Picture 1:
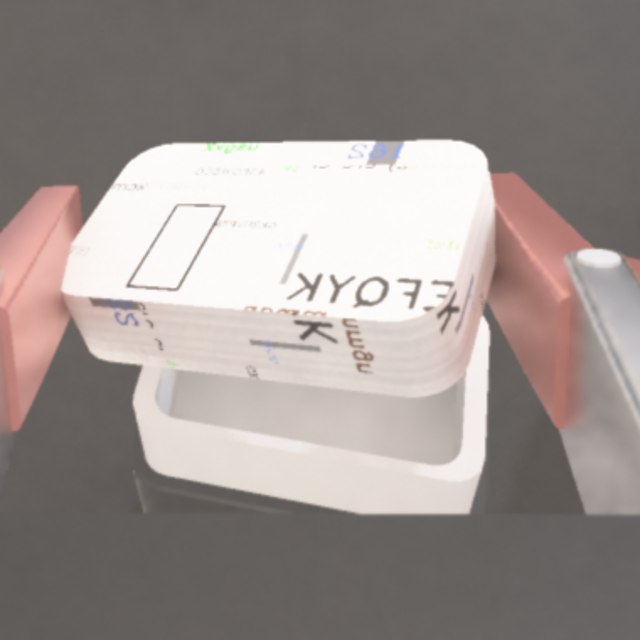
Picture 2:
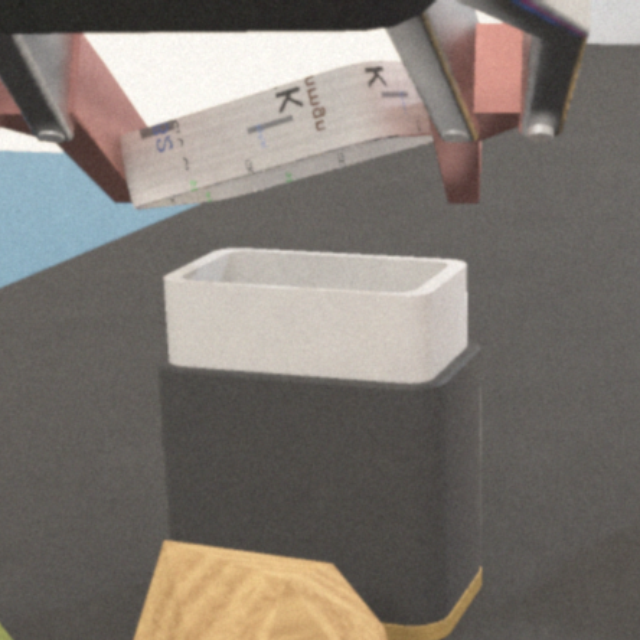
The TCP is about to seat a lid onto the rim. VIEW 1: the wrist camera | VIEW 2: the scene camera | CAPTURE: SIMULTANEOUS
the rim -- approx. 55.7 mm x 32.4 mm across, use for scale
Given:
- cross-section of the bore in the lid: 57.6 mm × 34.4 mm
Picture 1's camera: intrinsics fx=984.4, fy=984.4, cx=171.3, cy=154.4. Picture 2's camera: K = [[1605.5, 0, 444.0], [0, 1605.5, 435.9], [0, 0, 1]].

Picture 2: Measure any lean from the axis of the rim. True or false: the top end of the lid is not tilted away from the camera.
False
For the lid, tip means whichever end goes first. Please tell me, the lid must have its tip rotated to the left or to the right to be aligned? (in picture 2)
To the left.
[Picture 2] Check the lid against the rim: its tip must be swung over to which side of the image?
Left
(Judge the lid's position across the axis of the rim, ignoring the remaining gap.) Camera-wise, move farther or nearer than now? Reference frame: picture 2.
Nearer
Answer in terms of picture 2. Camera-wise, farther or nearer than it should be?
Farther
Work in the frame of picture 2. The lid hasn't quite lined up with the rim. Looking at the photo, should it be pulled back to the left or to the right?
It should be pulled back to the right.
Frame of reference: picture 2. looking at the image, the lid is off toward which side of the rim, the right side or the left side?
the left side
